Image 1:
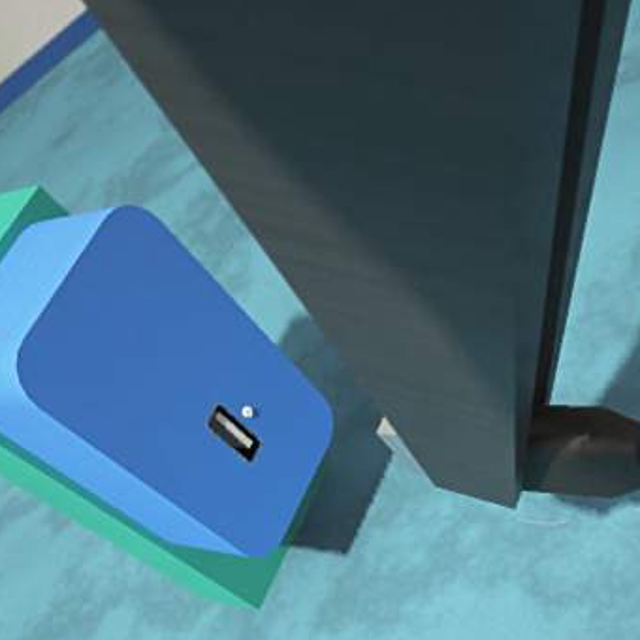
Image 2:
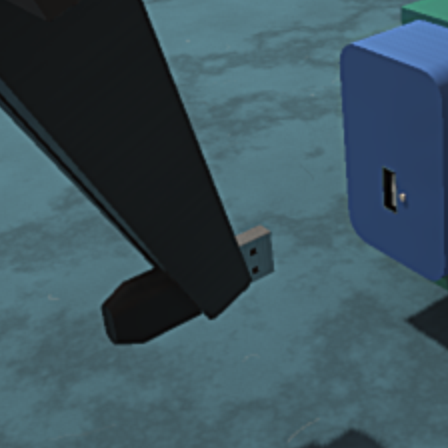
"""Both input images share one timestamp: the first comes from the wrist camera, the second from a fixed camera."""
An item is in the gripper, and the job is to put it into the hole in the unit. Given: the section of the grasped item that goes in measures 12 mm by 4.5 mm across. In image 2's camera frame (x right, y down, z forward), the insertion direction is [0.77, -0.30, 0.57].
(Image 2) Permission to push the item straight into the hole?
Yes. It's lined up and straight, so guide it straight in.
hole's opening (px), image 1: (235, 434)
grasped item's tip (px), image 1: (399, 443)
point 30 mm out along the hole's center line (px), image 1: (350, 440)
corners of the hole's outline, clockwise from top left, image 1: (218, 403), (261, 442), (250, 463), (206, 425)
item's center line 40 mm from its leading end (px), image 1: (623, 454)
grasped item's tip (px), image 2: (267, 248)
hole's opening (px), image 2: (389, 190)
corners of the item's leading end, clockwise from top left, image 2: (260, 224), (271, 231), (275, 272), (264, 264)
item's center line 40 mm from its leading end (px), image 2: (123, 317)
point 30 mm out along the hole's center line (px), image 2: (302, 231)
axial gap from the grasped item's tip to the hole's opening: 41 mm
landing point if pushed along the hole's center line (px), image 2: (389, 190)
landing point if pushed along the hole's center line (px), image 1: (235, 434)
